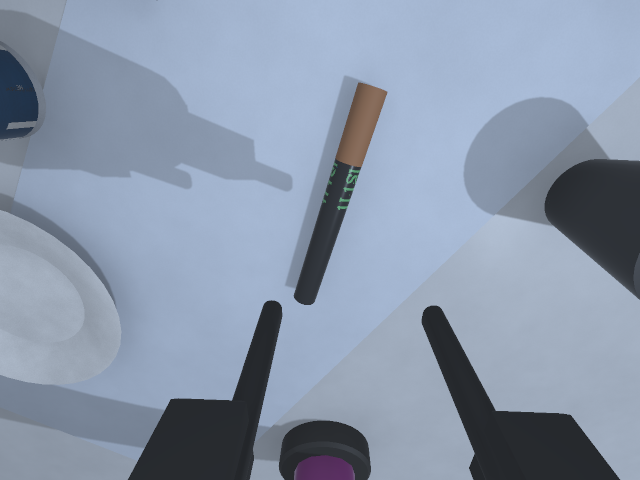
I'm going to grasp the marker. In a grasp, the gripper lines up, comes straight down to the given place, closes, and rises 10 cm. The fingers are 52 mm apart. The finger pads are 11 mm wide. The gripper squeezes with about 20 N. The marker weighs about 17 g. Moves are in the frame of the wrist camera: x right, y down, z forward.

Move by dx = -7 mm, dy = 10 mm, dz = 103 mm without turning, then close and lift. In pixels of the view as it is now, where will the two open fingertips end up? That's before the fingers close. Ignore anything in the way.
(290, 289) and (362, 292)

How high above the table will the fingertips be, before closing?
5 mm

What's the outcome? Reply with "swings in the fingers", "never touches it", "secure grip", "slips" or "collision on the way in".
secure grip
